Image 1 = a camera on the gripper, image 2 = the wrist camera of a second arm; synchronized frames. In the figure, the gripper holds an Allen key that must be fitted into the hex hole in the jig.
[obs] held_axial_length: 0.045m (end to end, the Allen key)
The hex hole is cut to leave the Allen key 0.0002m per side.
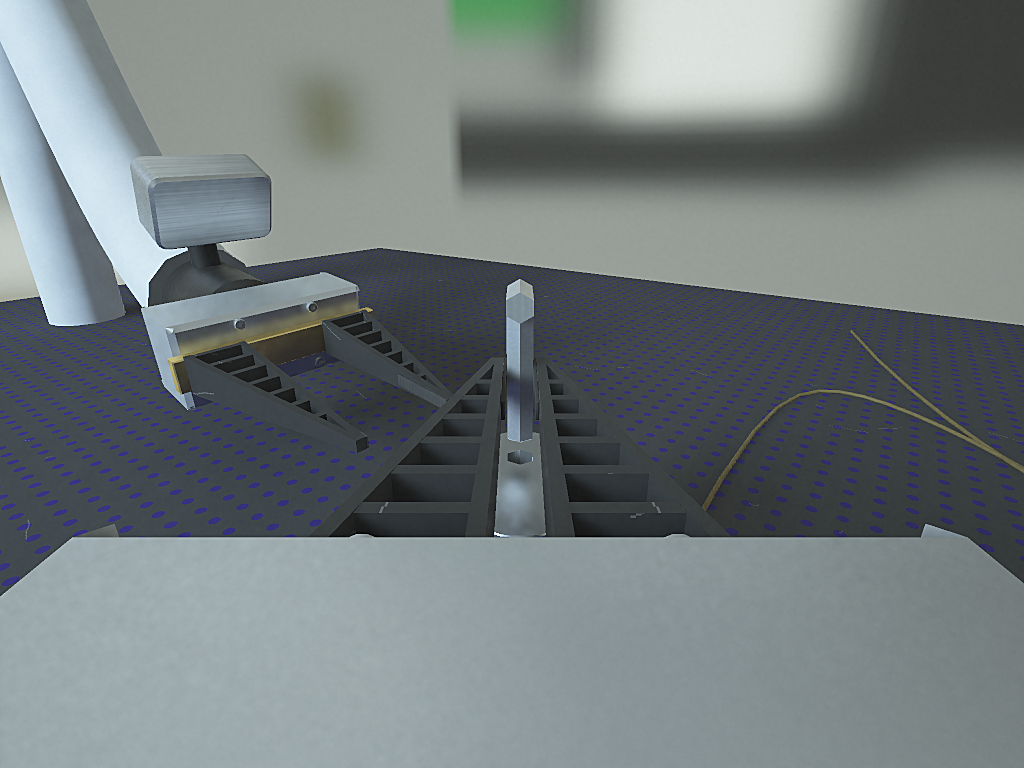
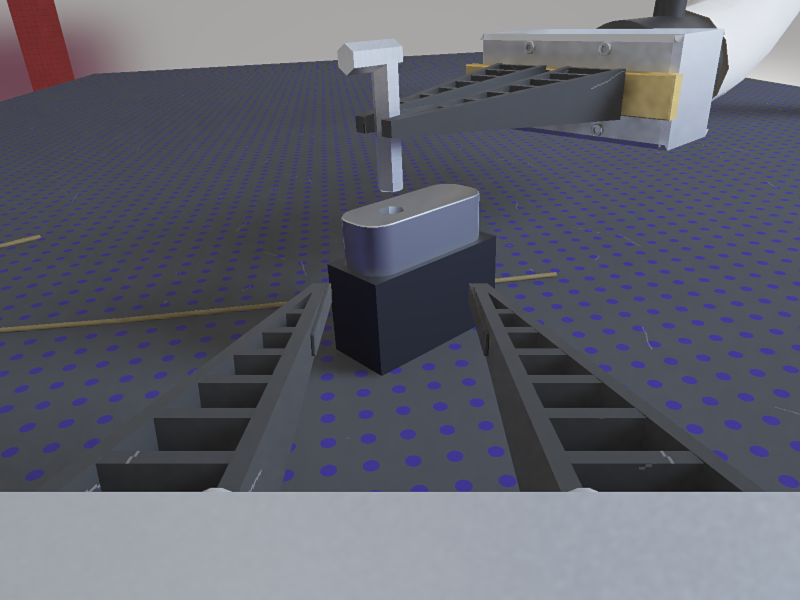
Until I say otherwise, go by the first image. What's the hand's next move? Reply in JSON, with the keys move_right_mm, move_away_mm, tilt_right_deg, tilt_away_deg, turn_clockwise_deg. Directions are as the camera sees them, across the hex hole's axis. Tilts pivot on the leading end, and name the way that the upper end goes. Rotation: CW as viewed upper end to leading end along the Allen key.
{"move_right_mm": 0.0, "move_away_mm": 0.1, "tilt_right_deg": 0, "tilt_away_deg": 0, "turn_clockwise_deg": 0}

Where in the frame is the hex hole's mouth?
[520, 457]

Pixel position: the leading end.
[520, 436]

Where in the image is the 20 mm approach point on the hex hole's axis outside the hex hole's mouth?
[520, 396]

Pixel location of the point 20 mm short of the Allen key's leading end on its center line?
[520, 374]

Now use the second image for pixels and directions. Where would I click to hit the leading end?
[390, 189]

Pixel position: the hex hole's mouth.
[391, 210]

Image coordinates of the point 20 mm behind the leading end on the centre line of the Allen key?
[387, 125]

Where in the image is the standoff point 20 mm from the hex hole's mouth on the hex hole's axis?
[388, 148]

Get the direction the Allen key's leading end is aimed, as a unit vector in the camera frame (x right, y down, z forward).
[0.04, 0.90, 0.44]

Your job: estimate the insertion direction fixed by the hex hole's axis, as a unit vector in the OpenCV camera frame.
[0.04, 0.90, 0.44]

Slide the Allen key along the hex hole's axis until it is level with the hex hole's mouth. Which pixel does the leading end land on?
[391, 210]

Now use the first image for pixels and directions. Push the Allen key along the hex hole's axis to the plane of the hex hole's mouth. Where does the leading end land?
[520, 457]
